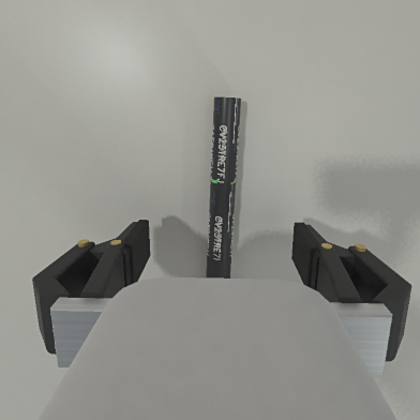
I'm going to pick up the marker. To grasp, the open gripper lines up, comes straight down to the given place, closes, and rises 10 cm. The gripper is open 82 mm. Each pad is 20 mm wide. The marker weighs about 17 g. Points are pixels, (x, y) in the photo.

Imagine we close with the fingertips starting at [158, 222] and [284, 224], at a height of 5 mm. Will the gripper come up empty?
No.
